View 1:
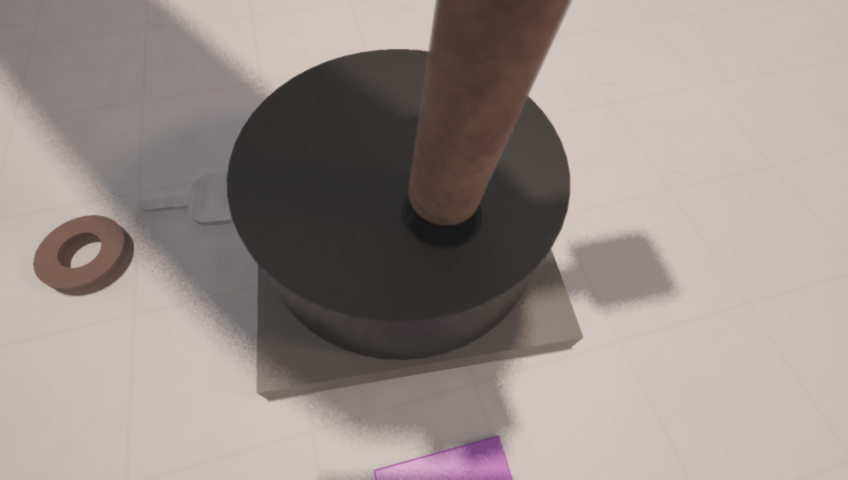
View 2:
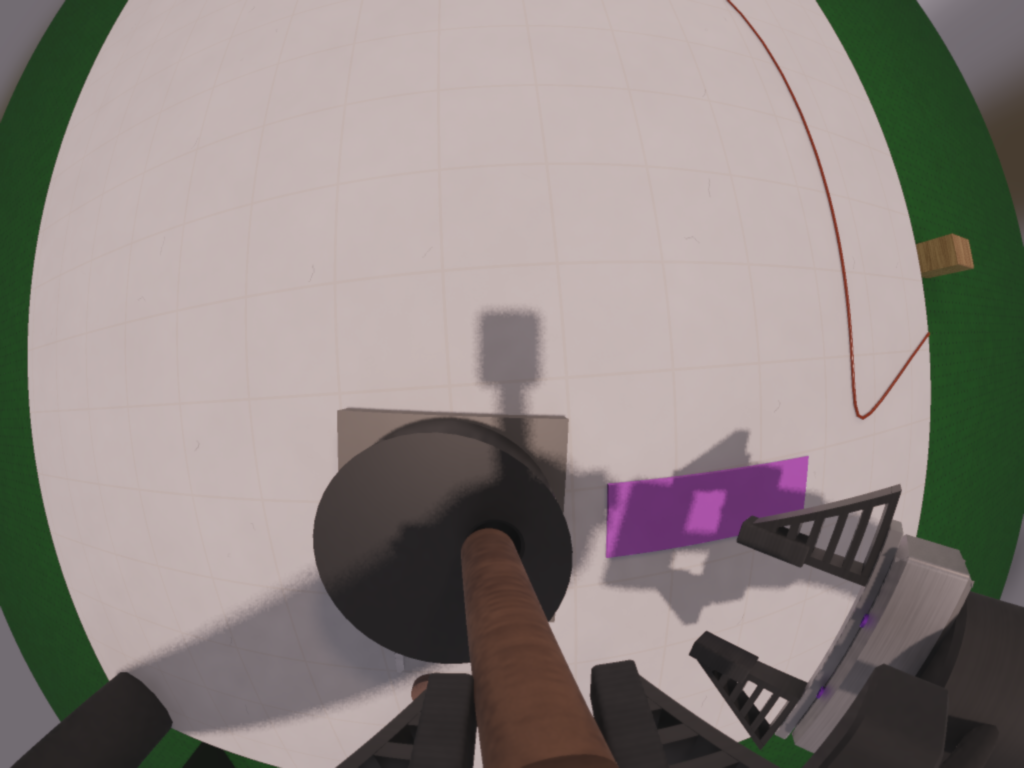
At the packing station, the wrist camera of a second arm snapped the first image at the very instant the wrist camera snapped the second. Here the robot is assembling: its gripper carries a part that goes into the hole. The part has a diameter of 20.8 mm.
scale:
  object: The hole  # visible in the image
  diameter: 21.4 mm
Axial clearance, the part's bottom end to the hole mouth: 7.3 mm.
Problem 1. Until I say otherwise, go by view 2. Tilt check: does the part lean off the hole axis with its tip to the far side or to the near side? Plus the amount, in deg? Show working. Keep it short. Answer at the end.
Tip at (488,553)
50 mm back along its center line: (505,621)
If it were straight, that would be at (485,628)
The difference has a component of 7.3 px to the near side
At about 2.86 px/mm, that's 7.3 / 2.86 = 2.6 mm
Its rear end leans asin(2.6 / 50) = 3° that way, so its tip points to the far side
=> 3° to the far side
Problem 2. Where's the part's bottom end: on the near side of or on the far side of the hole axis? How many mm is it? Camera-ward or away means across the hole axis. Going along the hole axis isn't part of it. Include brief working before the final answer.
View 2: tip at (488,553), hole at (494,547)
View 1: tip at (444,193), hole at (442,213)
Let g be the gap along the axis, d the offset away from view 2's camera, and s the offset to the right in view 2
s ≈ -2.4 mm
In view 2 it looks 2.4 mm out along the axis: 0.42 g + 0.91 d + 0.02 s = 2.4
In view 1 it looks 6.0 mm out along the axis: 0.55 g - 0.26 d - 0.8 s = 6.0
Solving: g = 7.1 mm, d = -0.6 mm
=> 0.6 mm to the near side
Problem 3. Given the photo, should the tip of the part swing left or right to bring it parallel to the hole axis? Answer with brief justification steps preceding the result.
Tip at (488,553)
50 mm back along its center line: (505,621)
If it were straight, that would be at (485,628)
The difference has a component of 19.8 px right
At about 3.74 px/mm, that's 19.8 / 3.74 = 5.3 mm
Its rear end leans asin(5.3 / 50) = 6° that way, so its tip points left
=> Right
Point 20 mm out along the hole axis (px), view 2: (494,570)
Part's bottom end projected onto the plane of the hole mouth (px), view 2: (488,545)
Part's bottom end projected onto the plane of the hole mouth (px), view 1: (442,207)
